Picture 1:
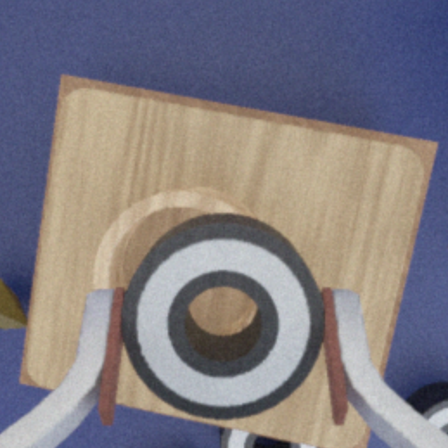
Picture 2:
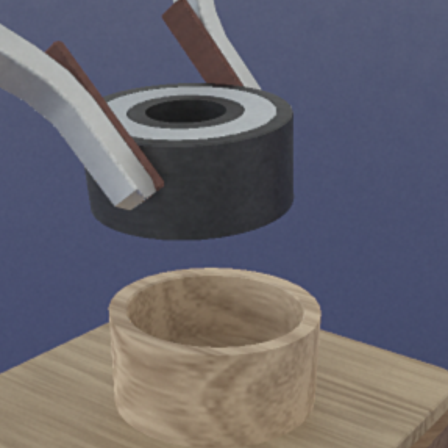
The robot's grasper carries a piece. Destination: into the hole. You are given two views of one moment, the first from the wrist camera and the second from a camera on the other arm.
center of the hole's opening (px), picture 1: (181,281)
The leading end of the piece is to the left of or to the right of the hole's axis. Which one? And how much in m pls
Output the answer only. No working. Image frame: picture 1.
0.0144 m right
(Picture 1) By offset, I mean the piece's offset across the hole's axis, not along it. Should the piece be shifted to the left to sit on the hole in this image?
Yes
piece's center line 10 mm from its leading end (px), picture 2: (189,149)
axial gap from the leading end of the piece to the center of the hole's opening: 0.0300 m
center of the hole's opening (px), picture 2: (216,307)
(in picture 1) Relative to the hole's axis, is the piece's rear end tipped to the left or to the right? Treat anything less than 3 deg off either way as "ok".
right
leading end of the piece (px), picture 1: (223,302)
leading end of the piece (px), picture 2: (193,198)
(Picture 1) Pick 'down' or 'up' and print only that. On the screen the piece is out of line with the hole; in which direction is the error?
up
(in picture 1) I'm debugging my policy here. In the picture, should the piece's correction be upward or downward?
Downward
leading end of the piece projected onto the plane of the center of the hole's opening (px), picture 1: (233,276)
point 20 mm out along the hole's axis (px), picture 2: (216,225)
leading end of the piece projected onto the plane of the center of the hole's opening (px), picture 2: (194,332)
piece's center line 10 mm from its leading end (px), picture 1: (223,314)
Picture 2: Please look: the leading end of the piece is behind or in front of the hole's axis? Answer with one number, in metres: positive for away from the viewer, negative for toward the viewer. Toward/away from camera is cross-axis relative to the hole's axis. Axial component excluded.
-0.0136
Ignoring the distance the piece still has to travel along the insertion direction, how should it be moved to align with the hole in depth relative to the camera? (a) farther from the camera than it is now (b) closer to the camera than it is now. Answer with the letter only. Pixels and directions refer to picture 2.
a
